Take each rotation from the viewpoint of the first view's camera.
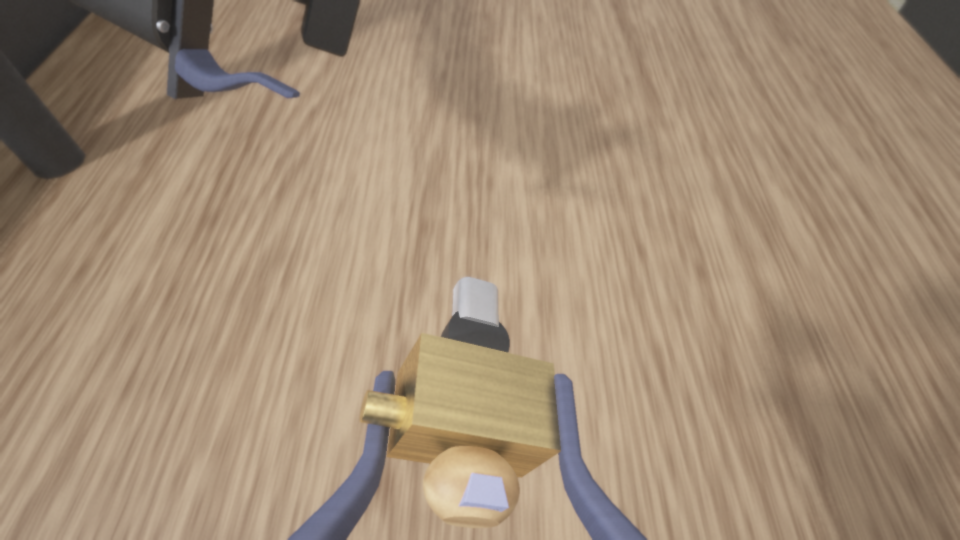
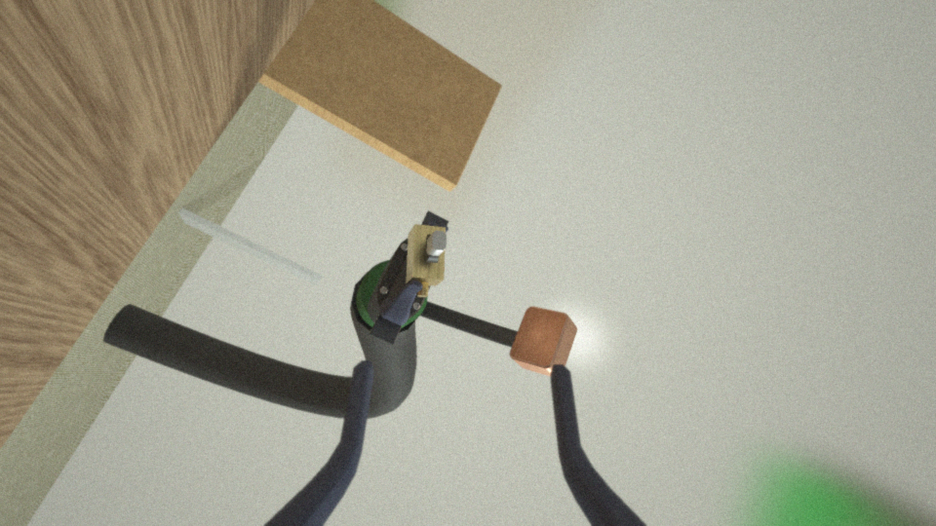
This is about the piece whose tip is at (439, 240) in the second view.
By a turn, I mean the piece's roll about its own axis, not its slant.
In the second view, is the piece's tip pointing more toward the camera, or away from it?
toward

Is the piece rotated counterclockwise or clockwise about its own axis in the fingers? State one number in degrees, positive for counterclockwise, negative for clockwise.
-22

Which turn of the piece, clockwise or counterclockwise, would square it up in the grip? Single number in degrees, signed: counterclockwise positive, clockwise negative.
22

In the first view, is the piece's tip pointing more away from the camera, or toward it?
away
